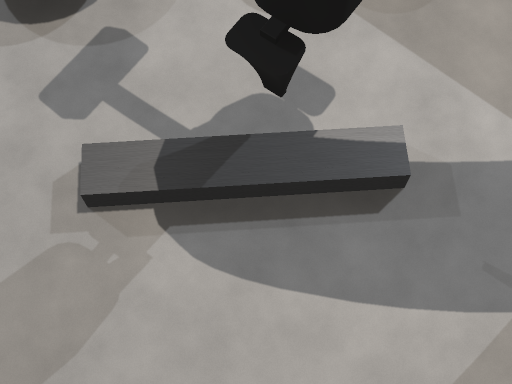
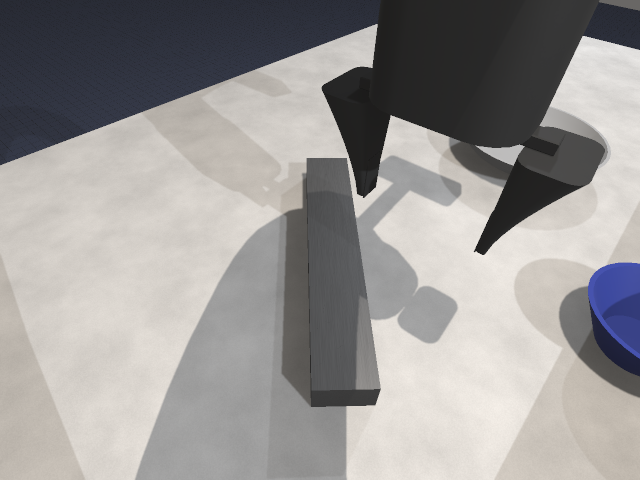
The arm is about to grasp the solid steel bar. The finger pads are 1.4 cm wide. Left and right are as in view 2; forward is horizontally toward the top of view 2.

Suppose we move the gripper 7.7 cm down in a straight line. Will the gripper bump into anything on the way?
Yes.
